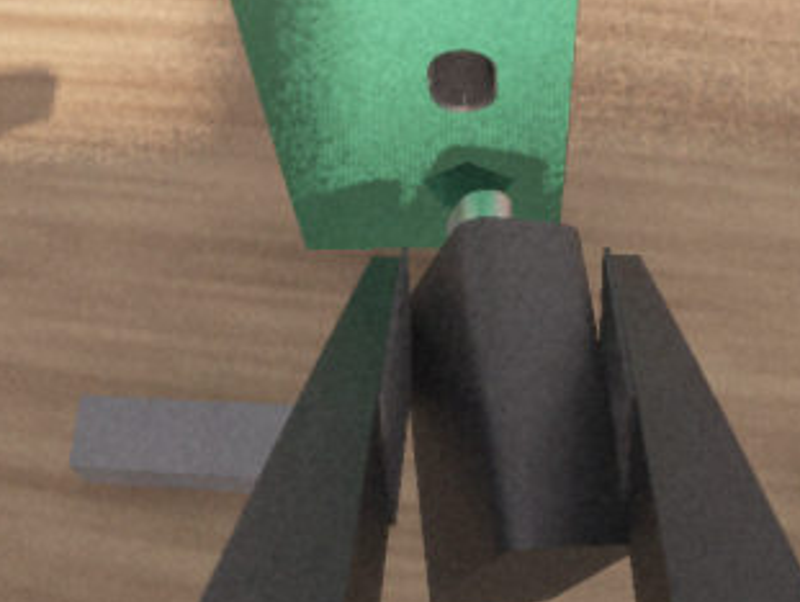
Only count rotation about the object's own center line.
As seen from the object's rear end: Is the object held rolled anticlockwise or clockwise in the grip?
clockwise
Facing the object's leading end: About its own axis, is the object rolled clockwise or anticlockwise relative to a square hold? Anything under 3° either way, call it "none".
anticlockwise
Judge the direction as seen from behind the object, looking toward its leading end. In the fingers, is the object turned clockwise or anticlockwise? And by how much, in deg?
22.6° clockwise
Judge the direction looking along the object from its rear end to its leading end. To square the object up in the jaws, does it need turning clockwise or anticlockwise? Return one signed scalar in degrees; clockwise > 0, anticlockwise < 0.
-22.6
